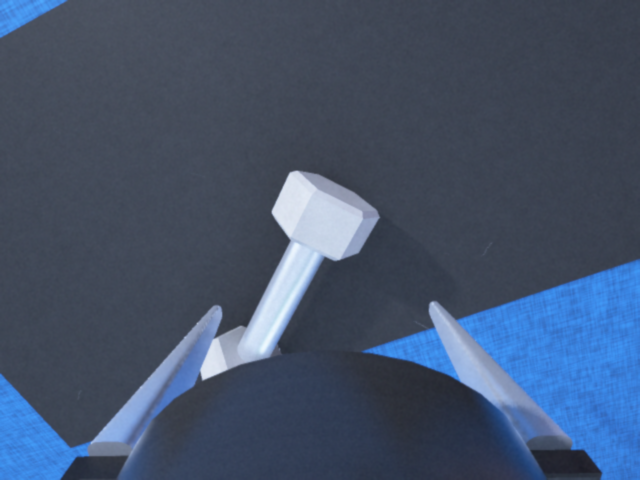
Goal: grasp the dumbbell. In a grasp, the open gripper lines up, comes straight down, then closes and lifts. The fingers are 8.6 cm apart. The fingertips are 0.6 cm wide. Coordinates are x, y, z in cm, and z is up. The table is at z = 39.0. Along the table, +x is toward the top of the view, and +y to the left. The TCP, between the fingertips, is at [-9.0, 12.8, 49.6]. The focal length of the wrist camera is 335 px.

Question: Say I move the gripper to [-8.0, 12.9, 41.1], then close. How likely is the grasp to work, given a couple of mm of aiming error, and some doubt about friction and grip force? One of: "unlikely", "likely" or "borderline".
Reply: borderline

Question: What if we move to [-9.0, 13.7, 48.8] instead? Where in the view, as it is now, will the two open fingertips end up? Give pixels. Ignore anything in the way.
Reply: [206, 301] and [404, 297]

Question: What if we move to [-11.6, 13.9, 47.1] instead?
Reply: [218, 328] and [387, 325]

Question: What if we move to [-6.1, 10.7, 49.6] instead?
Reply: [269, 245] and [493, 241]

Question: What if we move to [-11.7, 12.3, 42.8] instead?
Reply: [263, 289] and [400, 286]

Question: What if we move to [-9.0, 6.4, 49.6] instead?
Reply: [376, 311] and [585, 307]

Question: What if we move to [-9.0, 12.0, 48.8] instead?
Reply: [245, 300] and [442, 297]

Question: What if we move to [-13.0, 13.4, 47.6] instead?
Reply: [229, 357] and [397, 354]

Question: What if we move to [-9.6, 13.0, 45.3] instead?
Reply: [242, 276] and [401, 273]
